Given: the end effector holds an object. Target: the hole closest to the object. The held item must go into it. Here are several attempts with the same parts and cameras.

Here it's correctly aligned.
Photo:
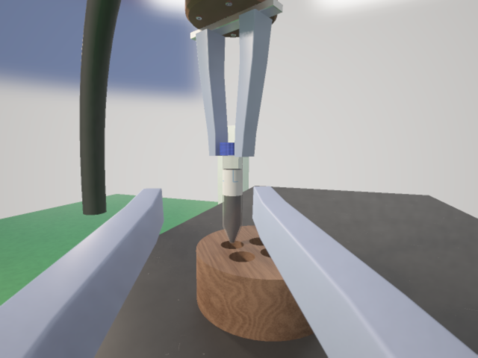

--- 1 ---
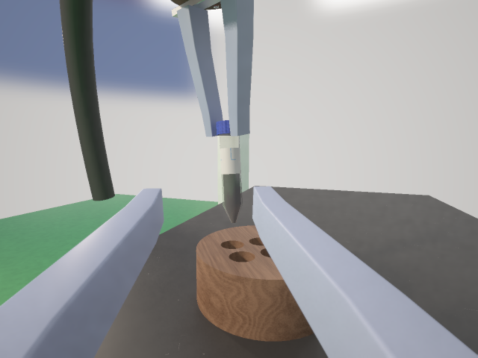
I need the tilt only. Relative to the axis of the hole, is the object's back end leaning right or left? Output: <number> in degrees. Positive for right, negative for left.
-3
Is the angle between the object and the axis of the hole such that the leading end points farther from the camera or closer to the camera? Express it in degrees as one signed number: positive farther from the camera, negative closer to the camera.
-3
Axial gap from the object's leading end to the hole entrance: 21.3 mm

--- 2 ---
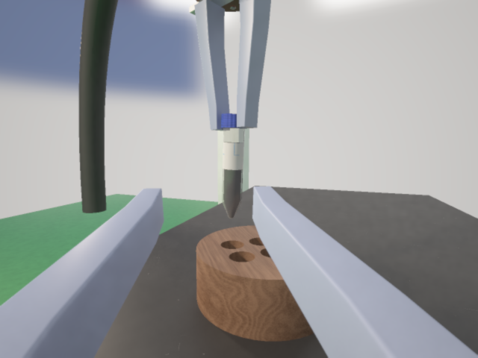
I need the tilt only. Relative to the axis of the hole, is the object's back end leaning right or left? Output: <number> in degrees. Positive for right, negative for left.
2
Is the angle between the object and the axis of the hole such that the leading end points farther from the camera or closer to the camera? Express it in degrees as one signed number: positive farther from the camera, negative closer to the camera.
3
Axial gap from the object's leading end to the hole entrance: 26.5 mm

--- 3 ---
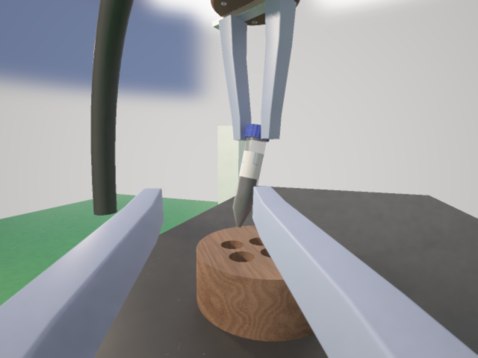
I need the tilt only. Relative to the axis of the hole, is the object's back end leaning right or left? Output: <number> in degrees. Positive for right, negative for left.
11
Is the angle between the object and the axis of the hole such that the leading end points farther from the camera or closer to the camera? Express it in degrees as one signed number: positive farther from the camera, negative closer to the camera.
-5
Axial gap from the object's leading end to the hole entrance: 18.7 mm

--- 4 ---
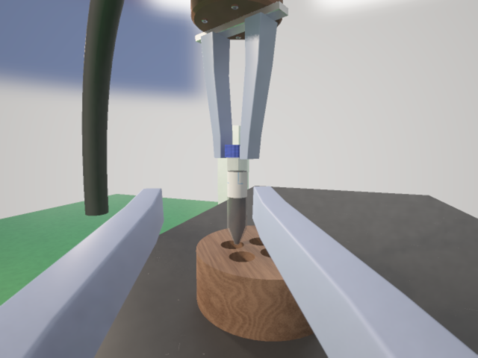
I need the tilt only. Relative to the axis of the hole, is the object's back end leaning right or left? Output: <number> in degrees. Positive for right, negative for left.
0
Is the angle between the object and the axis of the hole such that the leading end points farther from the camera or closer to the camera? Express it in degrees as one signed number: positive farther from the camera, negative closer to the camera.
0
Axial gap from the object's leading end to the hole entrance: 0.2 mm
